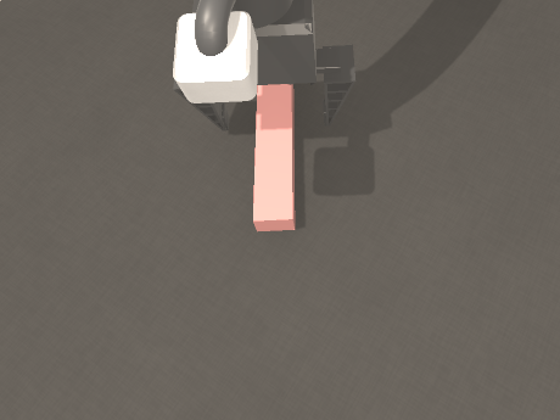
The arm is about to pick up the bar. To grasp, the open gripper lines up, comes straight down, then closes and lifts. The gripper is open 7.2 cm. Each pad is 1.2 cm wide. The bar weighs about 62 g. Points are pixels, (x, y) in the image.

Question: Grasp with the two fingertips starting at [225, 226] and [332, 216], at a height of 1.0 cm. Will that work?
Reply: Yes.
